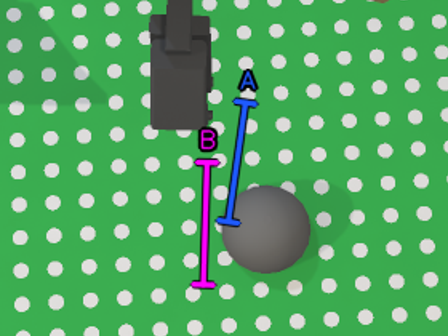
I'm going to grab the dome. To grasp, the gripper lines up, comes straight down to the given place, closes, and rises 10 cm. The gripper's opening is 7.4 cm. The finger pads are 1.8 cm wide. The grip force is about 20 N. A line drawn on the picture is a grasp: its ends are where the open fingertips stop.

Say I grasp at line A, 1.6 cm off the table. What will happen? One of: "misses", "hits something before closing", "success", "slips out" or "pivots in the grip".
hits something before closing
